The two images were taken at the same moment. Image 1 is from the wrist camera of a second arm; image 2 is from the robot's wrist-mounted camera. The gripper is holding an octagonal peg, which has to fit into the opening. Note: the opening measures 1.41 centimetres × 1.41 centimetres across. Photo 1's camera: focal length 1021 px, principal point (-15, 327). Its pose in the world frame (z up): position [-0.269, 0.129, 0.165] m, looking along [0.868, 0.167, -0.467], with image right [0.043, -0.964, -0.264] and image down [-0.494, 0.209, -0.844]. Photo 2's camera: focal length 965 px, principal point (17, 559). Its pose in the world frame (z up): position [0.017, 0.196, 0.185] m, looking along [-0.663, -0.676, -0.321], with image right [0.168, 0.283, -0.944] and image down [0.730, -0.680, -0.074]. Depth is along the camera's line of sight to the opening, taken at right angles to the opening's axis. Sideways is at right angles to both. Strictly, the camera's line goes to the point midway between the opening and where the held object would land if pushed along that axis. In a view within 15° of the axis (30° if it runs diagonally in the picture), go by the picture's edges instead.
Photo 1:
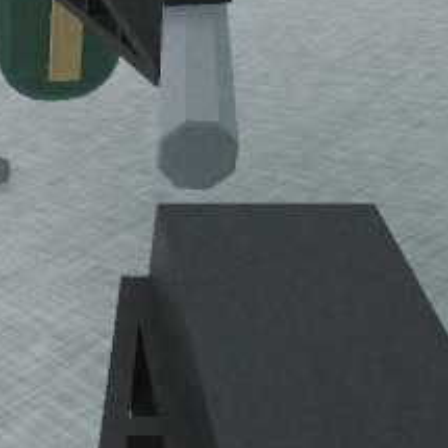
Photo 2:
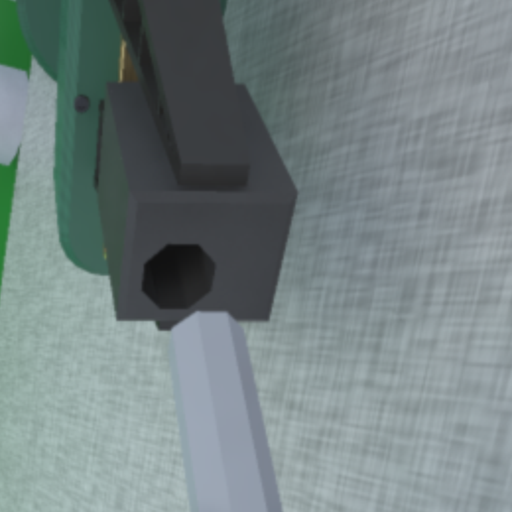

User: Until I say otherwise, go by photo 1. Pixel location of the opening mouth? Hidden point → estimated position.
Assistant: (271, 268)
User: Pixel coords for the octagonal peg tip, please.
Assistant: (197, 157)
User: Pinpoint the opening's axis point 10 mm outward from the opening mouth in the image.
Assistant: (255, 227)
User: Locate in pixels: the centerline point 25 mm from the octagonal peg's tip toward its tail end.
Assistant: (195, 87)
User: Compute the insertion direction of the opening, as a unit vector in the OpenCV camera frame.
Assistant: [0.00, 0.63, -0.78]
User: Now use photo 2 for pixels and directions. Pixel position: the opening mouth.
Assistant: (178, 277)
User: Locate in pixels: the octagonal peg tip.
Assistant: (204, 337)
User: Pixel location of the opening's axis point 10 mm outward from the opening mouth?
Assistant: (185, 303)
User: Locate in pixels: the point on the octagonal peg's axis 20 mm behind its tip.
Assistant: (219, 421)
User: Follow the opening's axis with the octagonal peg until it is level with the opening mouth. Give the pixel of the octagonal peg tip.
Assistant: (181, 253)
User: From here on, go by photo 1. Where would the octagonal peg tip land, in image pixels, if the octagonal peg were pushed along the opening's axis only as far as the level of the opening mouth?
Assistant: (233, 268)
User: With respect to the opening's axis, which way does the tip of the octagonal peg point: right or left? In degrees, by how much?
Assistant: 8 deg left
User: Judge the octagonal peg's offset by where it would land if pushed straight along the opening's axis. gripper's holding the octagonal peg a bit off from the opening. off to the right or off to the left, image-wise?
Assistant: to the left
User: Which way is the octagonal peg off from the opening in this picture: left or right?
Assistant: left
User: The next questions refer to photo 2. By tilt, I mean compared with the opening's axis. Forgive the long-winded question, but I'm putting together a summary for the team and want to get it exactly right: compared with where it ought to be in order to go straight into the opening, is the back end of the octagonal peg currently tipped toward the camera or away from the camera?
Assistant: Away
